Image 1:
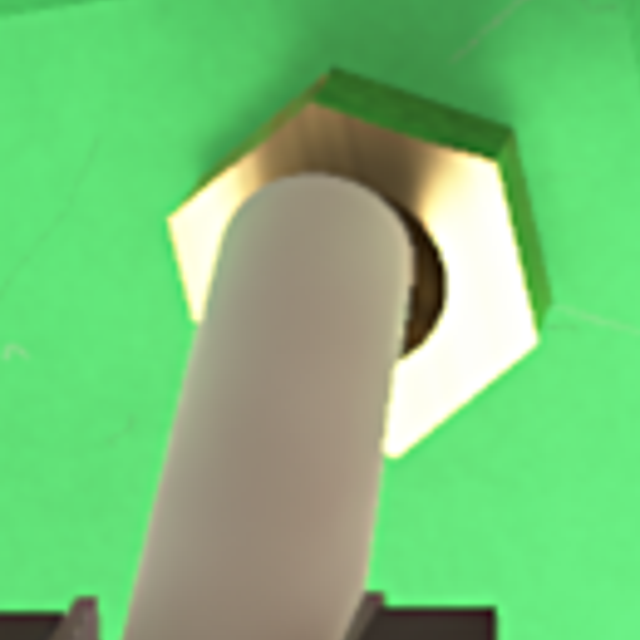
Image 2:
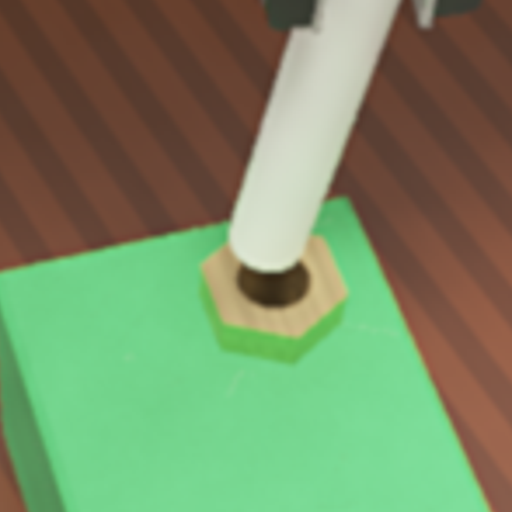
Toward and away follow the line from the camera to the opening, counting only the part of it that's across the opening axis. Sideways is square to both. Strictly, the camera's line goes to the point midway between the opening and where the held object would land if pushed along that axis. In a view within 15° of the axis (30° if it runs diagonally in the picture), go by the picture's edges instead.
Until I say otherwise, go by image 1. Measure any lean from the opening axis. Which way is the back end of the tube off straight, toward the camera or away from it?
Away from the camera, by 2°.
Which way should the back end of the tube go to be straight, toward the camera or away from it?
Toward the camera, by 2°.
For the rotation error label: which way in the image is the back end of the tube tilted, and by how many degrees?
Right, 8°
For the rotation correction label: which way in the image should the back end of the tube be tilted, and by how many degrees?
Left, 8°
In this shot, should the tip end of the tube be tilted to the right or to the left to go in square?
It should be tilted to the right.
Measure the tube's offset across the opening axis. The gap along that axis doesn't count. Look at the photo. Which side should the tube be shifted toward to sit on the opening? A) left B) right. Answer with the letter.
B
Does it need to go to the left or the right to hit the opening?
right
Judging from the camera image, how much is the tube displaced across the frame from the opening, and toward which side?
2 mm toward the left
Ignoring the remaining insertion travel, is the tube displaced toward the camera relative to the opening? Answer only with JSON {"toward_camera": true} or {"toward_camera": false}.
{"toward_camera": true}
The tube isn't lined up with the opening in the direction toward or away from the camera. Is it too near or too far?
Too near
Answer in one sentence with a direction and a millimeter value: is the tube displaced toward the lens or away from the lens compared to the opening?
It is displaced 2 mm toward the lens.
